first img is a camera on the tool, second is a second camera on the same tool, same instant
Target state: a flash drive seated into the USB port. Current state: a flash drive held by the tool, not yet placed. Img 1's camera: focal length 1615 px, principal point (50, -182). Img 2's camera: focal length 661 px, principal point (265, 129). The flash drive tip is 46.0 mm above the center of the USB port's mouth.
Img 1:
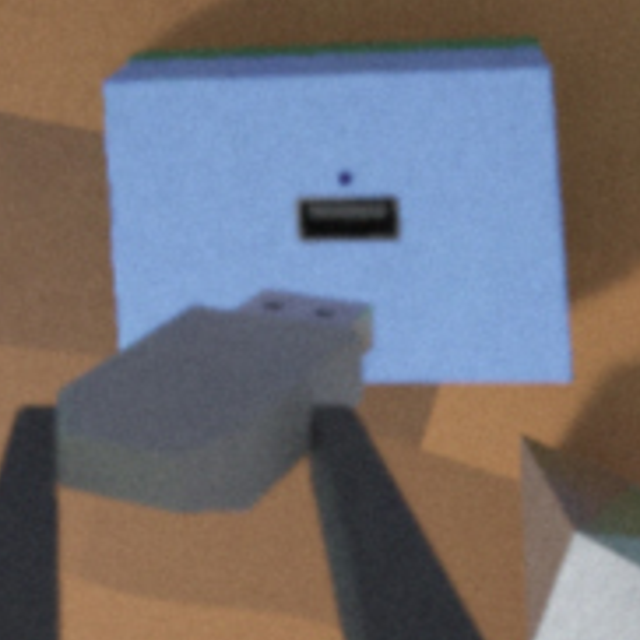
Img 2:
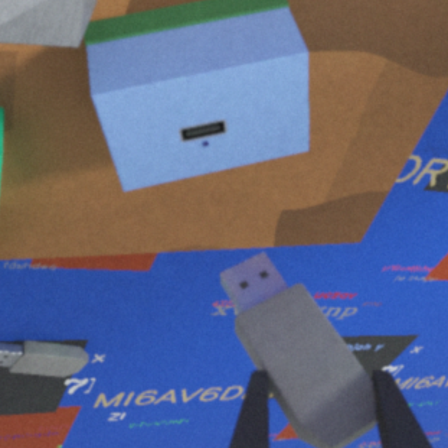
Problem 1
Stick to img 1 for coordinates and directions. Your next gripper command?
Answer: Tilt the flash drive's tail end 16.7 deg to the right, pivoting on its leading end. Roll it 3.8 deg anticlockwise, as seen from its tail end. Move the flash drive 1 mm to the right. Then guide it straight in.
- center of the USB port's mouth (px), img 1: (347, 219)
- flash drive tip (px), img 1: (318, 317)
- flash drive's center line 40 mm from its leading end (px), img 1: (147, 450)
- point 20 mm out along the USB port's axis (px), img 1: (341, 256)
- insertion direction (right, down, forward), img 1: [0.22, 0.02, 0.98]
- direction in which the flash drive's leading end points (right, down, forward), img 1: [0.49, 0.00, 0.87]
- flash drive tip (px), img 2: (242, 267)
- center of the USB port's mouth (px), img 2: (203, 130)
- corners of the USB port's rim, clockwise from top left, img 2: (180, 129), (224, 120), (225, 132), (182, 141)
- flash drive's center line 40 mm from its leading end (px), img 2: (339, 414)
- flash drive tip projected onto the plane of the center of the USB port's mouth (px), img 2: (207, 130)
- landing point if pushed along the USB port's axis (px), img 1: (338, 217)
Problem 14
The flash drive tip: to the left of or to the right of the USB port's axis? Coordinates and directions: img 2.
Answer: right
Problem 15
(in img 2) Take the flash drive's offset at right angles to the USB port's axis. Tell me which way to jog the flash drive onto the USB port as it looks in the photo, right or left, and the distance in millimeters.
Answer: Left, 1 millimeter
